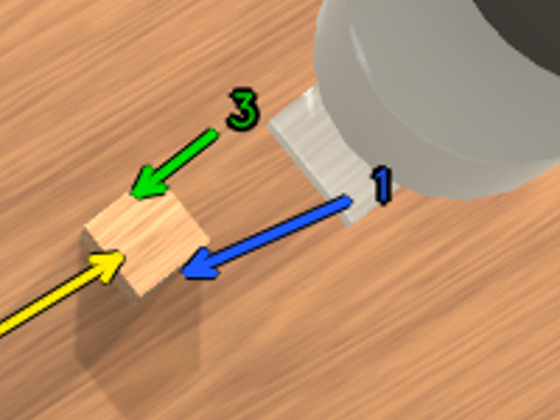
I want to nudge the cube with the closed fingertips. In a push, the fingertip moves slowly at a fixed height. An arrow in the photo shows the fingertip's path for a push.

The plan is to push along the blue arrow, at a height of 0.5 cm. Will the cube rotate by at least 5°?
Yes.
